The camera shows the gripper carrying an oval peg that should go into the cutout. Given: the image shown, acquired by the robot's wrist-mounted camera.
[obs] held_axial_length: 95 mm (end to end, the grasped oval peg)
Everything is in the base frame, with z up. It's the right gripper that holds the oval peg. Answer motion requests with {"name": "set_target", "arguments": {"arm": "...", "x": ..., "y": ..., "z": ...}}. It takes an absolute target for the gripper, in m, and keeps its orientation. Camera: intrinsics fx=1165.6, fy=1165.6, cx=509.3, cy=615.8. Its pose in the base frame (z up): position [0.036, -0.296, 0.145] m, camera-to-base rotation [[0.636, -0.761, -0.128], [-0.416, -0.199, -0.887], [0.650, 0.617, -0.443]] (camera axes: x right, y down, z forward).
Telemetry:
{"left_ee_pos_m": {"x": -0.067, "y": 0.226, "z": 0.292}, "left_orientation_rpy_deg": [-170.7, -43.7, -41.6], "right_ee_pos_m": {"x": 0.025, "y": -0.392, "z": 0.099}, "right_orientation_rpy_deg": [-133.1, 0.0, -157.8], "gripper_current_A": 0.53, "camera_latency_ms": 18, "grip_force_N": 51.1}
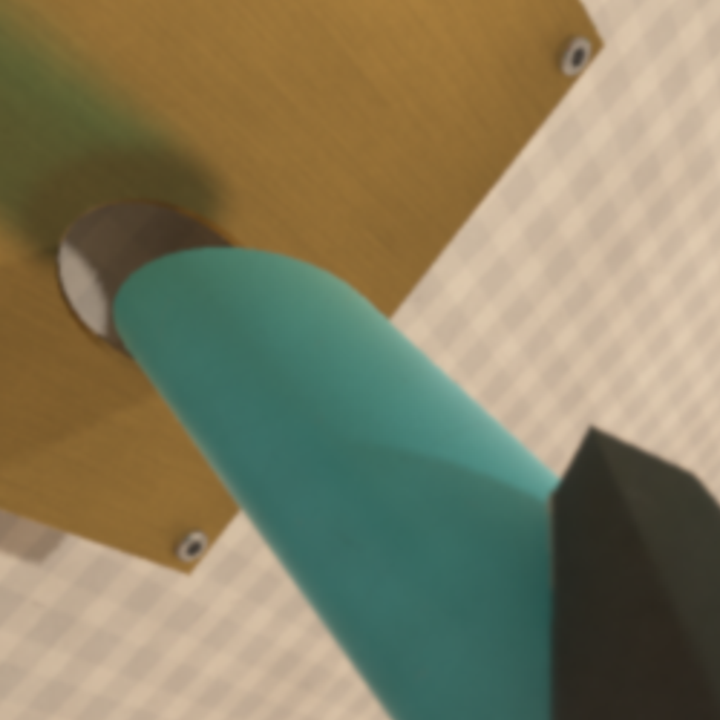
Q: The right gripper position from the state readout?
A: {"x": 0.025, "y": -0.392, "z": 0.099}

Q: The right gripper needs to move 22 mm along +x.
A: {"name": "set_target", "arguments": {"arm": "right", "x": 0.047, "y": -0.392, "z": 0.099}}
